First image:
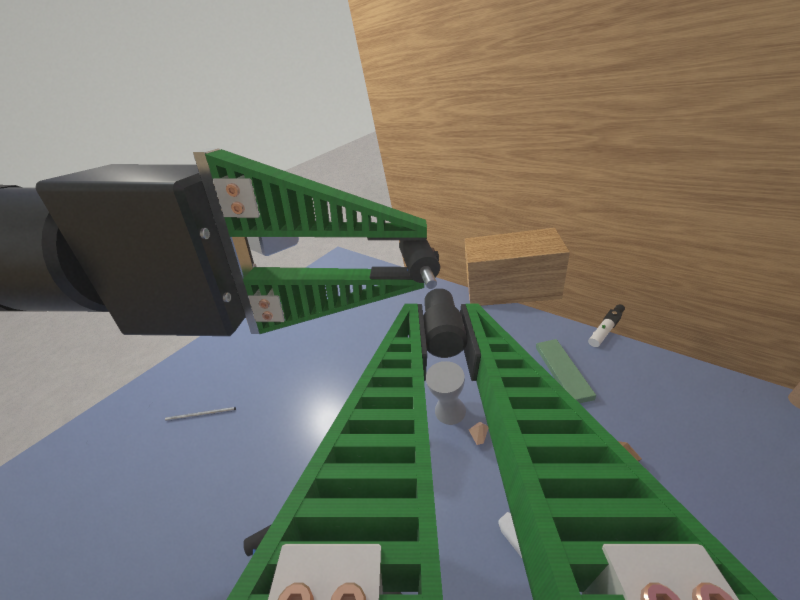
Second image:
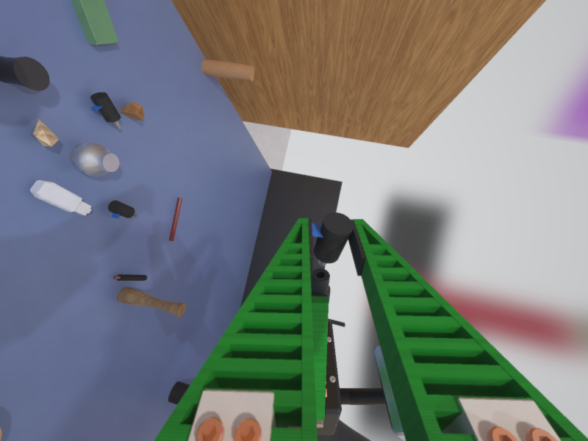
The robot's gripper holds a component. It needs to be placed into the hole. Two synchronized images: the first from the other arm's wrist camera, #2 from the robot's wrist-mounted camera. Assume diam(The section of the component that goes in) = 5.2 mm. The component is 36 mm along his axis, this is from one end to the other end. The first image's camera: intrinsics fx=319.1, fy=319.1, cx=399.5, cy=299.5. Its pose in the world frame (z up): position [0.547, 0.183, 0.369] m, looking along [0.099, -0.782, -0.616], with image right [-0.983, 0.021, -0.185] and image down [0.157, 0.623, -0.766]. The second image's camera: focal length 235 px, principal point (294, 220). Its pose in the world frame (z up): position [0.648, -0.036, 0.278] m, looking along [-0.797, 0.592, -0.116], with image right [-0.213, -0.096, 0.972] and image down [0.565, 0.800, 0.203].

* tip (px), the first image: (431, 284)
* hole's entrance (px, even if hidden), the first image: (438, 300)
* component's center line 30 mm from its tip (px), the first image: (415, 249)
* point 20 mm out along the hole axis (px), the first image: (434, 277)
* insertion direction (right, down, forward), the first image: [-0.01, 0.54, -0.84]
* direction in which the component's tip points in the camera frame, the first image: [0.21, 0.64, -0.74]
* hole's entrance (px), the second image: (320, 274)
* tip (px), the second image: (322, 262)
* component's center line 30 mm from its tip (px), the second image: (335, 231)
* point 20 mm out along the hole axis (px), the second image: (322, 251)
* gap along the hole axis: 12.6 mm
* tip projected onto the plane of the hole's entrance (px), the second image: (321, 276)
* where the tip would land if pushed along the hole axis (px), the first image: (434, 299)
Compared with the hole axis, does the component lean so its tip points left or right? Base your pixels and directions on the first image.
right
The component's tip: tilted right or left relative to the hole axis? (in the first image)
right
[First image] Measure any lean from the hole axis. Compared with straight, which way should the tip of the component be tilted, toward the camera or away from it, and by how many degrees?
Toward the camera, 11°
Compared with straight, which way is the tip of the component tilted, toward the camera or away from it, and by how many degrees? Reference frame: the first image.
Away from the camera, 11°
